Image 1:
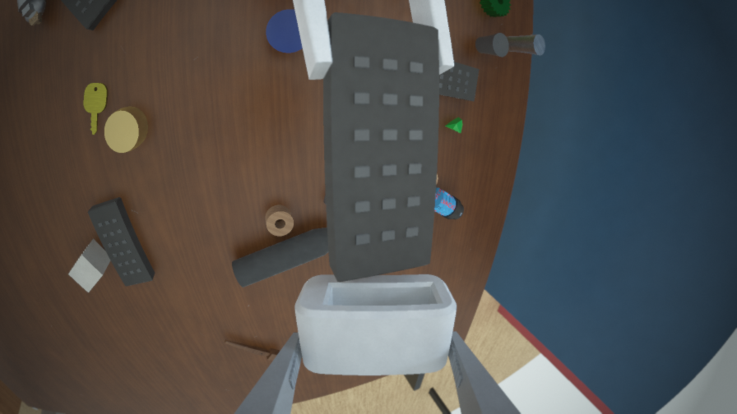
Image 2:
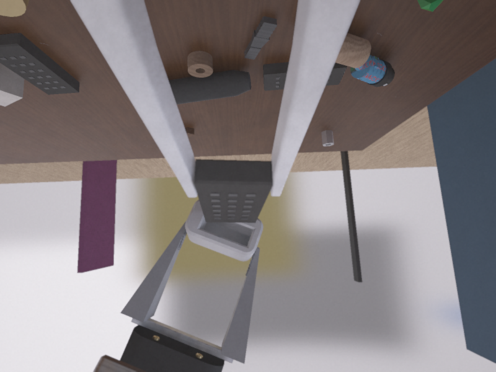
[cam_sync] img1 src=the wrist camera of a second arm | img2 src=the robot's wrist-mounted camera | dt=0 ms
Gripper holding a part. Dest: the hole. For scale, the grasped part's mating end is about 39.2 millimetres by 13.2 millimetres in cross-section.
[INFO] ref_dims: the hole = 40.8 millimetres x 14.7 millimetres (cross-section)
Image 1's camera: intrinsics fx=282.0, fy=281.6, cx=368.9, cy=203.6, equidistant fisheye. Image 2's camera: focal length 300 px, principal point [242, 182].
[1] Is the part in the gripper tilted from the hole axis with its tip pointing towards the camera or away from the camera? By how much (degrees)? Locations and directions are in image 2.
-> 5 deg away

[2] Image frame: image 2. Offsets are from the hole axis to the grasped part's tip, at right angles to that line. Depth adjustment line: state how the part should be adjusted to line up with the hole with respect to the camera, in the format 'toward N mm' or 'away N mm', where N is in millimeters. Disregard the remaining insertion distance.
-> toward 10 mm

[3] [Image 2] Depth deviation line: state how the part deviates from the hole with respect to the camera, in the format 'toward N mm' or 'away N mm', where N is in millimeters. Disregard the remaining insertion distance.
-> away 10 mm

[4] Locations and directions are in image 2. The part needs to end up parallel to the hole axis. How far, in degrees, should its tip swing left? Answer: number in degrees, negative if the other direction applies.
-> +1

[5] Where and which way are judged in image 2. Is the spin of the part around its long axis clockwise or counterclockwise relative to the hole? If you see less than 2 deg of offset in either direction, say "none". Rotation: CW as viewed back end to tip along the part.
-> Counterclockwise

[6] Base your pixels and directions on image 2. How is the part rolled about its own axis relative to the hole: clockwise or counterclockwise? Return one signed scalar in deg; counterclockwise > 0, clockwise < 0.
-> +20
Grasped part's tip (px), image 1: [380, 267]
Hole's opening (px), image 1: [382, 293]
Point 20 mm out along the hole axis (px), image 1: [383, 245]
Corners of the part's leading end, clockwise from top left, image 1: [333, 268], [413, 254], [425, 265], [339, 282]
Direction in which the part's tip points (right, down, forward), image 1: [0.00, 0.96, 0.28]
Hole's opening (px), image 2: [226, 228]
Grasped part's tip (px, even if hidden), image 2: [230, 214]
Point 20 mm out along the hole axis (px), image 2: [227, 221]
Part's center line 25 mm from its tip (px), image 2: [231, 206]
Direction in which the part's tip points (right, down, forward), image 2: [-0.05, 0.33, 0.94]
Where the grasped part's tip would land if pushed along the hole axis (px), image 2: [230, 217]
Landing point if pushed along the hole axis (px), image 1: [380, 281]
